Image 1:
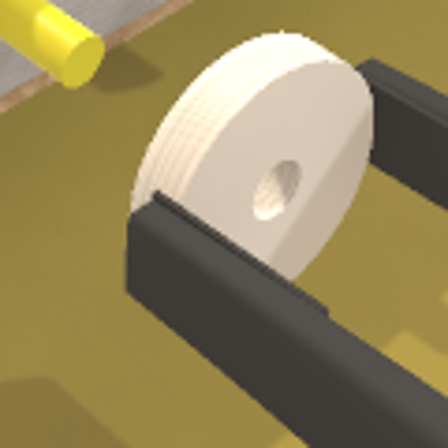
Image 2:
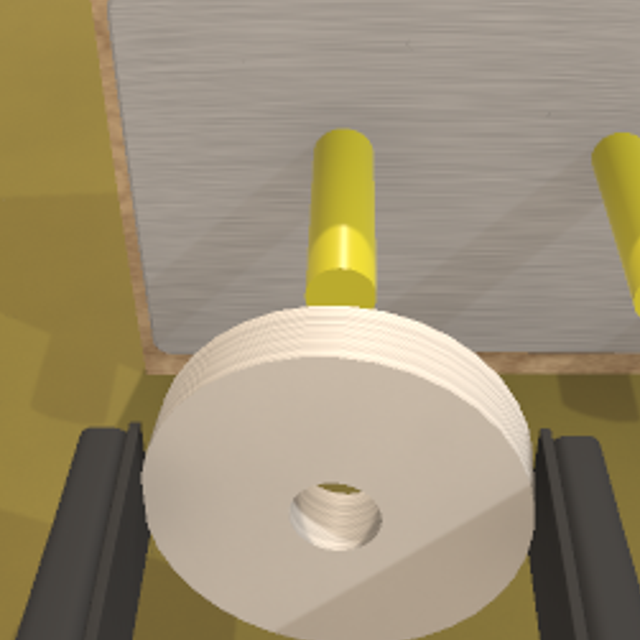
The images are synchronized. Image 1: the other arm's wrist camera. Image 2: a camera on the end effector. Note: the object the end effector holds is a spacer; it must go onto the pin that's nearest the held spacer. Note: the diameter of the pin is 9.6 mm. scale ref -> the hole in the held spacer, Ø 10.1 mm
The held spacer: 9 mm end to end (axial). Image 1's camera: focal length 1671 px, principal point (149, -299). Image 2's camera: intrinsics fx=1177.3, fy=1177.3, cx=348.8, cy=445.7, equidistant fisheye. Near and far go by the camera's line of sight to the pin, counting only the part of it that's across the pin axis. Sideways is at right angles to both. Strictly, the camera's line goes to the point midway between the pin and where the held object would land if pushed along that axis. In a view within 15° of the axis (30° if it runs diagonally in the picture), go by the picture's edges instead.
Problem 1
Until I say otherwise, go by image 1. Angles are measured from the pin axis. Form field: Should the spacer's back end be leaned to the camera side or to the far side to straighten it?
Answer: The back end should be leaned 6° to the far side.
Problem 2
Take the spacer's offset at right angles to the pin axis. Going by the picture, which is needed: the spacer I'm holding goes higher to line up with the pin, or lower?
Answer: lower
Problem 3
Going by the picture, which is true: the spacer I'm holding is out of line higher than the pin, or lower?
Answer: higher
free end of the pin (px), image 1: (83, 62)
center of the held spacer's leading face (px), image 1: (234, 158)
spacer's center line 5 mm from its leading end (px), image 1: (257, 175)
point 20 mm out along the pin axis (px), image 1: (170, 125)
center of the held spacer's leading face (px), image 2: (343, 461)
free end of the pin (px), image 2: (340, 297)
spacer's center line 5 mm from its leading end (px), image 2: (339, 491)
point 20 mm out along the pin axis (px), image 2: (339, 396)
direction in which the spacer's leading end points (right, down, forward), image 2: [0.09, -0.65, 0.76]
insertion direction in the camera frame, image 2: [0.01, -0.70, 0.71]
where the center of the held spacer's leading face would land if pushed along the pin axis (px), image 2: (345, 287)
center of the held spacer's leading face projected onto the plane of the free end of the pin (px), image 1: (86, 52)
